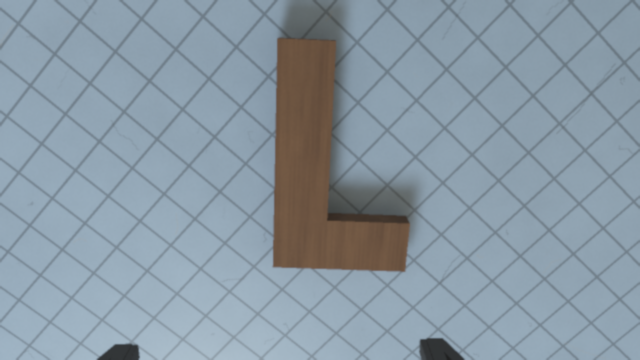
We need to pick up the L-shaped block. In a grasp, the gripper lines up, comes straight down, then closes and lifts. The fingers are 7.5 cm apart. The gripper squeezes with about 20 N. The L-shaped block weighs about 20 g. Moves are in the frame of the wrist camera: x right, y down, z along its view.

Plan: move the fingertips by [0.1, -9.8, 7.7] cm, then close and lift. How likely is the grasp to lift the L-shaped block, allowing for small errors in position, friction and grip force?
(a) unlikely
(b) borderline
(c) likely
c

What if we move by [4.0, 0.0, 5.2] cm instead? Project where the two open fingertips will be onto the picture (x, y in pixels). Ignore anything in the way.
[298, 304] and [502, 301]

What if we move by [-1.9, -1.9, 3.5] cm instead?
[118, 260] and [342, 256]

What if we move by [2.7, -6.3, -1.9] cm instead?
[226, 106] and [549, 102]

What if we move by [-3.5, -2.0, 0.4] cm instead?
[17, 274] and [289, 269]

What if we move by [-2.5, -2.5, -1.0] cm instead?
[24, 263] and [326, 258]

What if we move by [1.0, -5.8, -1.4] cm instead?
[161, 127] and [471, 123]

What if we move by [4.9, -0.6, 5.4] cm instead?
[320, 287] and [523, 284]
